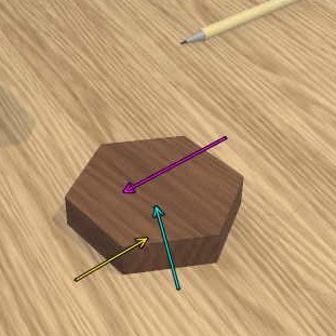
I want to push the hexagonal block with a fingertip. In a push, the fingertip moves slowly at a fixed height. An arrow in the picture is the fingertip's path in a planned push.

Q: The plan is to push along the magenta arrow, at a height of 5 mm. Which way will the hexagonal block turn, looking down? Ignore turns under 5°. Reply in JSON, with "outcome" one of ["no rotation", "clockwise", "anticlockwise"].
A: {"outcome": "anticlockwise"}
